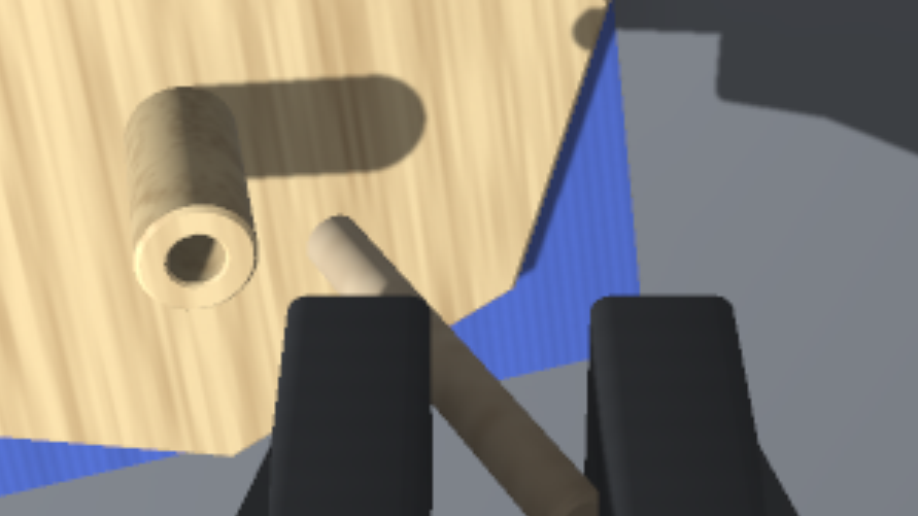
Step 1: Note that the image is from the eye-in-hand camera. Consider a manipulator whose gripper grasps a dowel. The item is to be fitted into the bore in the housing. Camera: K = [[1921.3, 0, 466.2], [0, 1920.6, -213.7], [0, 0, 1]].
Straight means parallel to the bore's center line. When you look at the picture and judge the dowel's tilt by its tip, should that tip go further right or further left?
The tip should go further right.
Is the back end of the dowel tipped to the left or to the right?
right
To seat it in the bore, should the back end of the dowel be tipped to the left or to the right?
left
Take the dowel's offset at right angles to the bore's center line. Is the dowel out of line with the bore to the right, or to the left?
right
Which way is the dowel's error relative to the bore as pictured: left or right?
Right
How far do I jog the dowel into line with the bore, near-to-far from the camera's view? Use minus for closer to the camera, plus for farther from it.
+6.3 mm
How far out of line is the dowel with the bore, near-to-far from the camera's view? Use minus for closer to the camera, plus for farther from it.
-6.3 mm
